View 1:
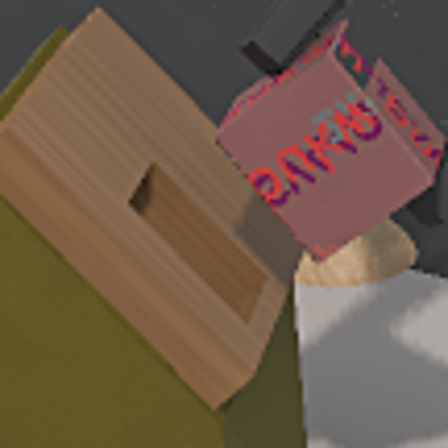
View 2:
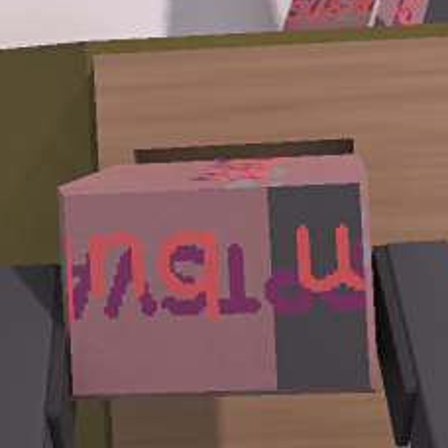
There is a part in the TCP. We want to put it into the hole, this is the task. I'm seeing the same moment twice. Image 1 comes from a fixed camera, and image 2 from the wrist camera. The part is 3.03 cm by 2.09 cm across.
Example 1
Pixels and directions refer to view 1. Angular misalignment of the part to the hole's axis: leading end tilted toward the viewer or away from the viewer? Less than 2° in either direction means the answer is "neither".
neither
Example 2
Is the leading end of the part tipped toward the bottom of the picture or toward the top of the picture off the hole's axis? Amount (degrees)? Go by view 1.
6° up
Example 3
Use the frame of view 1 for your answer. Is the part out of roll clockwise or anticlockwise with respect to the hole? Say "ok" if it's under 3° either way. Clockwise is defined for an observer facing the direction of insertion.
ok
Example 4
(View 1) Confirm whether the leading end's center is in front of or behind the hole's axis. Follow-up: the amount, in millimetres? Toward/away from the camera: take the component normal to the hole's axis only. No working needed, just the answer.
0.2 mm behind
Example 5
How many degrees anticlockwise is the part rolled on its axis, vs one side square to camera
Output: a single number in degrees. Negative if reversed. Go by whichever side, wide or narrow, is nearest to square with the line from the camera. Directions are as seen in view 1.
11
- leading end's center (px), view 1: (274, 181)
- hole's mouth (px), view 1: (199, 241)
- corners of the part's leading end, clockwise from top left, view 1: (235, 104), (330, 221), (314, 261), (215, 140)
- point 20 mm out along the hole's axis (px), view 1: (272, 175)
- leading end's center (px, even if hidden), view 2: (241, 243)
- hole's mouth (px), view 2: (247, 221)
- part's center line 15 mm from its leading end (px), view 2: (229, 265)
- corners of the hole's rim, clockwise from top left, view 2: (133, 149), (353, 138), (361, 292), (141, 304)
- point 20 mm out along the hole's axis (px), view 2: (249, 243)
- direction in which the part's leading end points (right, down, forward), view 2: [0.08, 0.01, 1.00]
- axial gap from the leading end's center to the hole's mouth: 19.4 mm
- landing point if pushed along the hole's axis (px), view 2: (240, 221)
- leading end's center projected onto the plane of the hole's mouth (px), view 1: (202, 245)
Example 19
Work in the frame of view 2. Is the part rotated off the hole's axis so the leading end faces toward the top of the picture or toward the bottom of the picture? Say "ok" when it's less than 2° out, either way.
ok
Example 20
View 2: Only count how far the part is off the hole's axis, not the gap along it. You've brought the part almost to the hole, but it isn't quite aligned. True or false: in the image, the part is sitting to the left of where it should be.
True
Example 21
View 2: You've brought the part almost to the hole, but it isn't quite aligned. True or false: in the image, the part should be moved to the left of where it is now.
False
